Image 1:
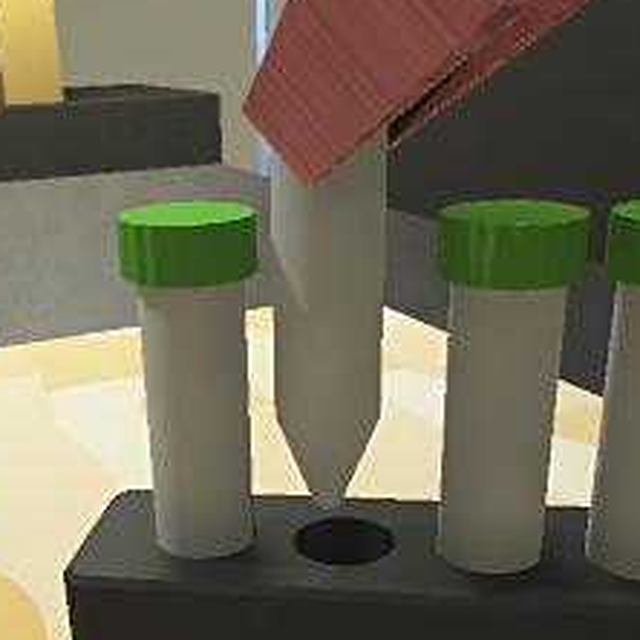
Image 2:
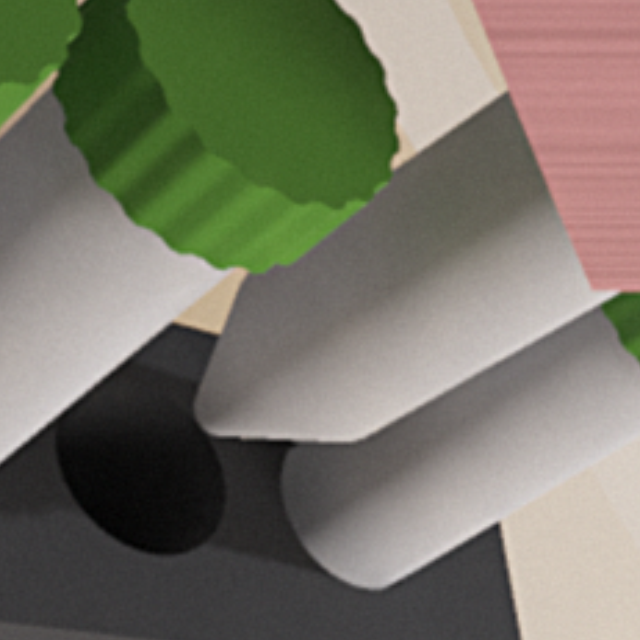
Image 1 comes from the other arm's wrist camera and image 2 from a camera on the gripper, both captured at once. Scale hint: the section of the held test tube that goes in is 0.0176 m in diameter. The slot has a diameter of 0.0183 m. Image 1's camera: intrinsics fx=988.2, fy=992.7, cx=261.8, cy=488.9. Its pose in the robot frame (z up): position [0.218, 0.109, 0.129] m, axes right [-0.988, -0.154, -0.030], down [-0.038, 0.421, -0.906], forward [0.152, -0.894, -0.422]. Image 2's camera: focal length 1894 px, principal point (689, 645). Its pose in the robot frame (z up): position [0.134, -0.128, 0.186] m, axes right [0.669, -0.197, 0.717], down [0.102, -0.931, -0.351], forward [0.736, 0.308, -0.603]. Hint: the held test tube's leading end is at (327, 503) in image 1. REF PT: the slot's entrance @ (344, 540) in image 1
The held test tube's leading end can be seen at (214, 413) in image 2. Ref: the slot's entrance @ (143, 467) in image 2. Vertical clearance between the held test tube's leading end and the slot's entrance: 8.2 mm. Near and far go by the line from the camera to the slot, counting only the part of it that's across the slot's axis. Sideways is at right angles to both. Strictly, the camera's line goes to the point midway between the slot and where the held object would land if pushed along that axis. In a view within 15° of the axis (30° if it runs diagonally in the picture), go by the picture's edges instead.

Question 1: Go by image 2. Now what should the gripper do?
Tilt the held test tube's tail end 3° up in the image and 2° away from the camera, pivoting on its tip. Move the held test tube 3.6 mm towards the camera. Then push it straight in.
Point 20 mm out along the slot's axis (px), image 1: (344, 434)
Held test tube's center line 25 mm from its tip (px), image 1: (327, 360)
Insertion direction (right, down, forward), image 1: [0.03, 0.91, 0.42]
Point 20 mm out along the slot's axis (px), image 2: (266, 375)
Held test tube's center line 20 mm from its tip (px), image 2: (345, 330)
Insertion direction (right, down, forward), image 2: [-0.72, 0.35, 0.60]
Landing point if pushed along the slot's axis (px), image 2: (165, 449)
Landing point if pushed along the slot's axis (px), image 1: (327, 546)
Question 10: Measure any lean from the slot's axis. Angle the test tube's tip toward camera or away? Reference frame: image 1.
away
